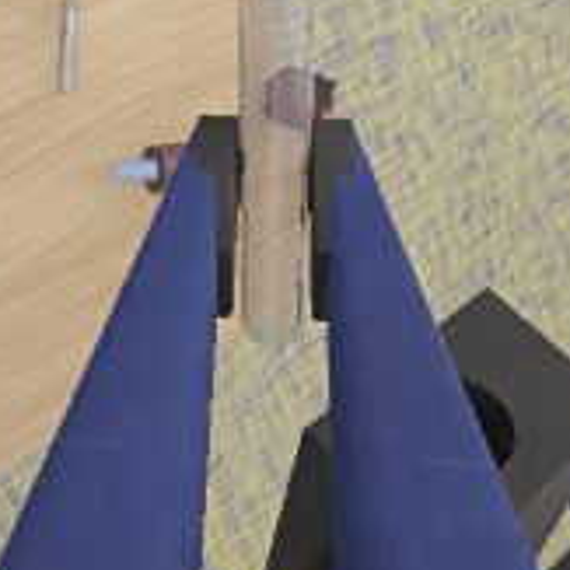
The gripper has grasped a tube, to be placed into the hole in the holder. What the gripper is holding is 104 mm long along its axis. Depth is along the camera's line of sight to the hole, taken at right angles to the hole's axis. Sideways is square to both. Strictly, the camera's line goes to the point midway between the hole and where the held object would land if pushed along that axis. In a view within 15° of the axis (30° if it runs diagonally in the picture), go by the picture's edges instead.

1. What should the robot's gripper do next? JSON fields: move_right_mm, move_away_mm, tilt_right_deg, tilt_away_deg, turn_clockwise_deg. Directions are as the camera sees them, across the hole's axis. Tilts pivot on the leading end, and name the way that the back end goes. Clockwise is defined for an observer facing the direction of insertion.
{"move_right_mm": 33.1, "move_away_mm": -4.2, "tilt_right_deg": 8, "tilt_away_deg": -2, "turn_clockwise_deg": 0}
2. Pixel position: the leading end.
[271, 320]
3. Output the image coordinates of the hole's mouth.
[462, 424]
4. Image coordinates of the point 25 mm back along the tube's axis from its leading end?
[273, 213]
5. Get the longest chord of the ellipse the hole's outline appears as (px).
114
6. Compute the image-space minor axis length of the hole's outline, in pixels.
88
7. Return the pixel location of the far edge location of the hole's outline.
[472, 381]
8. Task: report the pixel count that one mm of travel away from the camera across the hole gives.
5.6
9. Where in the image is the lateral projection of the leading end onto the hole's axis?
[464, 421]
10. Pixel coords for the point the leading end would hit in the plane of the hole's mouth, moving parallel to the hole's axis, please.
[271, 324]
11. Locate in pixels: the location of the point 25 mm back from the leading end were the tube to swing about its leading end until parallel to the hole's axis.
[292, 223]
